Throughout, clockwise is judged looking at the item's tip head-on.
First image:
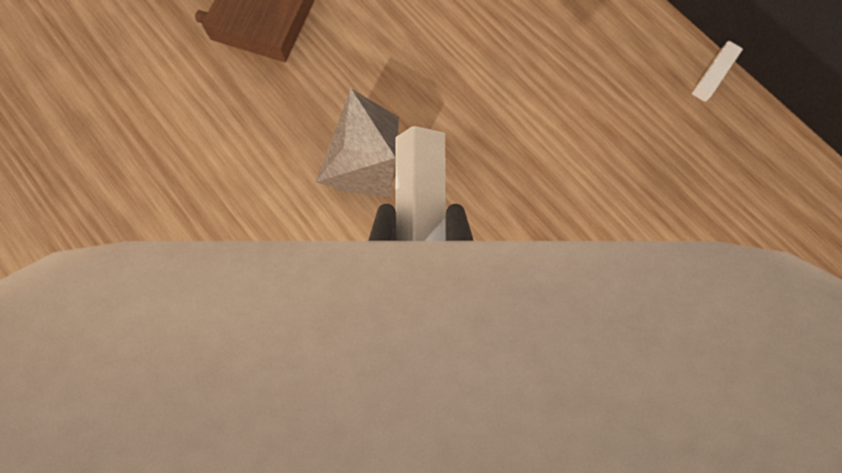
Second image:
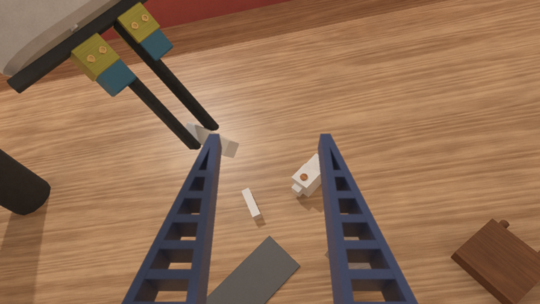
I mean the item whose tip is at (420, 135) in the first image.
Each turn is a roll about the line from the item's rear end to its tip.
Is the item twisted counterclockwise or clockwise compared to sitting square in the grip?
Counterclockwise
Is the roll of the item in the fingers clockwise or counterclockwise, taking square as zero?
Counterclockwise
